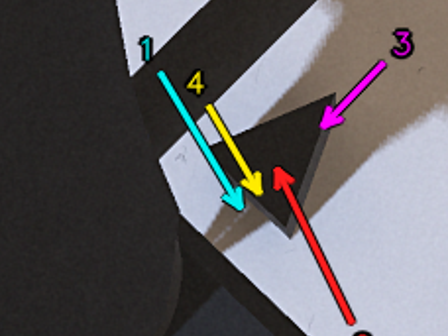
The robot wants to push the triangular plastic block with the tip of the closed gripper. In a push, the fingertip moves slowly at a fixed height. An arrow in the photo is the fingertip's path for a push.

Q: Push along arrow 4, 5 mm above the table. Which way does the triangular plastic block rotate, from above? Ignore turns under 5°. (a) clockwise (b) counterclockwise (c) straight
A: b
